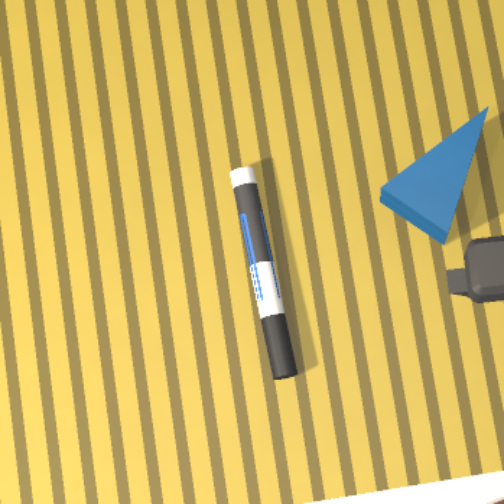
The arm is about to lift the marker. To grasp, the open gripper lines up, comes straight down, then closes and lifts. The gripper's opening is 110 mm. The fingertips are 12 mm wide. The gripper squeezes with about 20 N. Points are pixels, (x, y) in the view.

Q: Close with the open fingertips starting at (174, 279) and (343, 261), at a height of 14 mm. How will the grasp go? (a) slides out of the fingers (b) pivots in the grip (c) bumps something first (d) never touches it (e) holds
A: a
